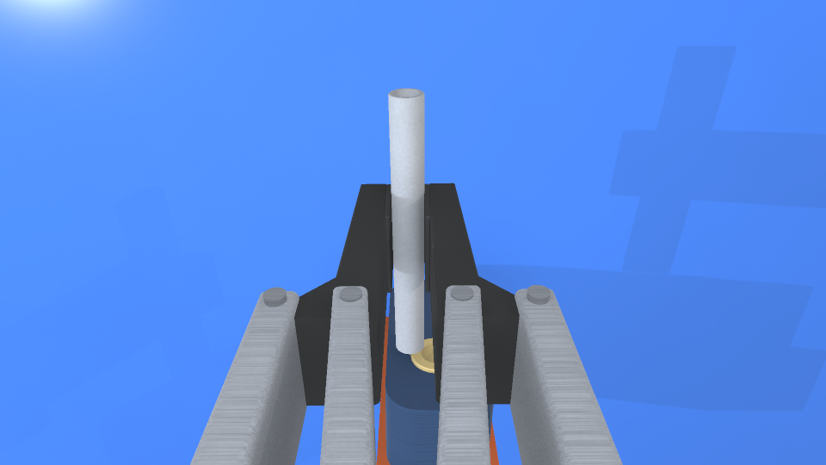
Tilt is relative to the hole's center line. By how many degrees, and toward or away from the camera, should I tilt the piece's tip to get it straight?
2 degrees, toward the camera.
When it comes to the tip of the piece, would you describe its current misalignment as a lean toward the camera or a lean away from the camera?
Away
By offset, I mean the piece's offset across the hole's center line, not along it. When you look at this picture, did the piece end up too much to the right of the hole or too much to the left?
left
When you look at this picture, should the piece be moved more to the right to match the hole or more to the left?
right
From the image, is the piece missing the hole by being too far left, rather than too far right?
Yes
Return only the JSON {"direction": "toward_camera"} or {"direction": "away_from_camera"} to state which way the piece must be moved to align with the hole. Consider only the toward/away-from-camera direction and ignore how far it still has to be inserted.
{"direction": "toward_camera"}
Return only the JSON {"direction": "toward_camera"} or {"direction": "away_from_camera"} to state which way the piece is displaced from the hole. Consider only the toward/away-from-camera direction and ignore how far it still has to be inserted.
{"direction": "away_from_camera"}
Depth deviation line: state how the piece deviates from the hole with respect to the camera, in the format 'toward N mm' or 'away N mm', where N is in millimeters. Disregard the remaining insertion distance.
away 2.2 mm
